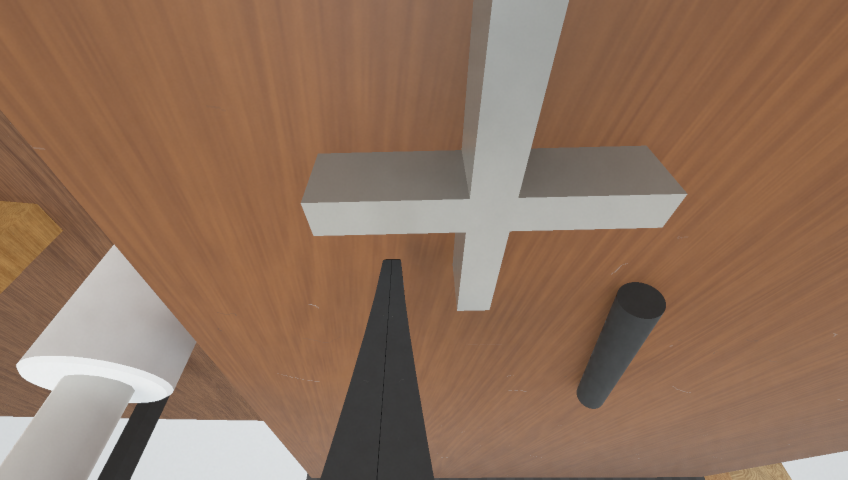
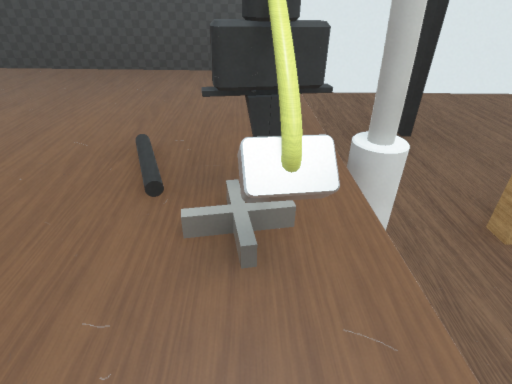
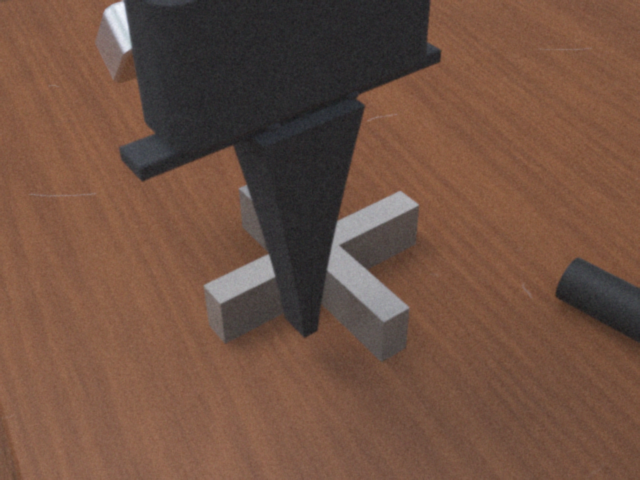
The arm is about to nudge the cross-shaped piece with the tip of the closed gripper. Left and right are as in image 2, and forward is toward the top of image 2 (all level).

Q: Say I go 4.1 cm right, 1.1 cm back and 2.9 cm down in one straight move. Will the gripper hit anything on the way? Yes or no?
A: Yes
